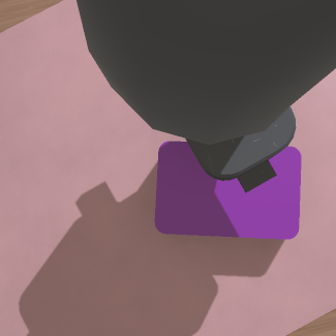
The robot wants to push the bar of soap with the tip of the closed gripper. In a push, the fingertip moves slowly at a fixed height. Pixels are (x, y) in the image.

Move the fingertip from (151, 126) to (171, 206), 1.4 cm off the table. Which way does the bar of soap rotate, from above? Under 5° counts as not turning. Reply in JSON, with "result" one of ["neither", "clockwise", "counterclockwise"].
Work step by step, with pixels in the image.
In the image, it goes mostly down.
The center of mass is at (227, 190).
The push's line passes left of the center of mass.
Pushing down, left of the center of mass, turns it counterclockwise.
Answer: {"result": "counterclockwise"}
